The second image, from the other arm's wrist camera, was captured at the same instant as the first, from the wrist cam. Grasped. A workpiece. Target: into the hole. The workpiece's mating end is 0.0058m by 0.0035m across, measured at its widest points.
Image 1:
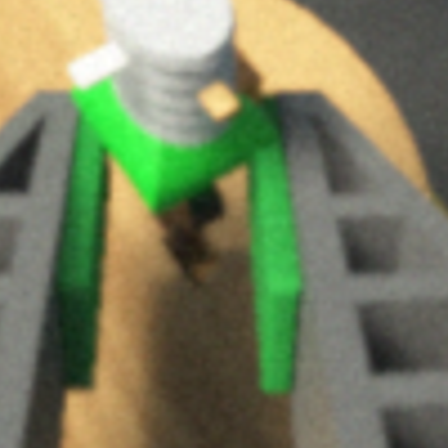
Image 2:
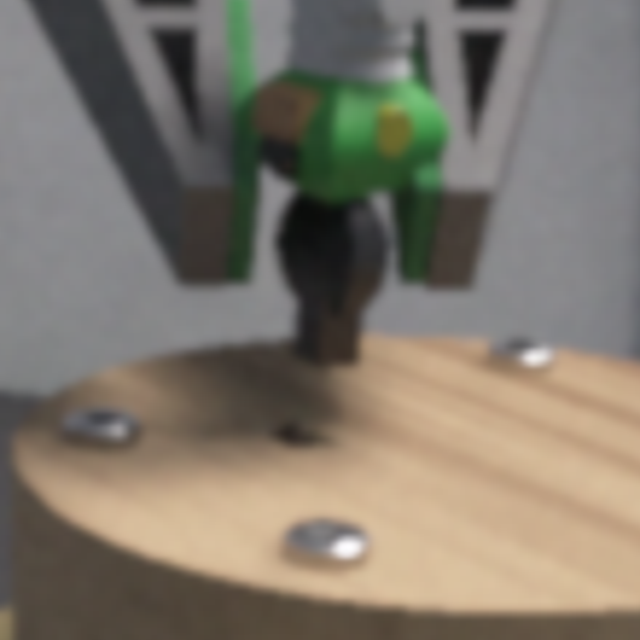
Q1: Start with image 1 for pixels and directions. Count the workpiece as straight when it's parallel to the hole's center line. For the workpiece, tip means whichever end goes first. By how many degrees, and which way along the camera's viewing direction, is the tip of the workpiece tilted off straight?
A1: 2° toward the camera
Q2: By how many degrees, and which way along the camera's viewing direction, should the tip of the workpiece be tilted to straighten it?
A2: 2° away from the camera
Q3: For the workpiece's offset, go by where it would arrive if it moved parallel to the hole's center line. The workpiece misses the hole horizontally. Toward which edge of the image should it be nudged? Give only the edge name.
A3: right
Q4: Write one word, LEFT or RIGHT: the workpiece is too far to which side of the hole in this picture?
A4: LEFT
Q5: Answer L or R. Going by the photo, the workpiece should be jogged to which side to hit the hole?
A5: R
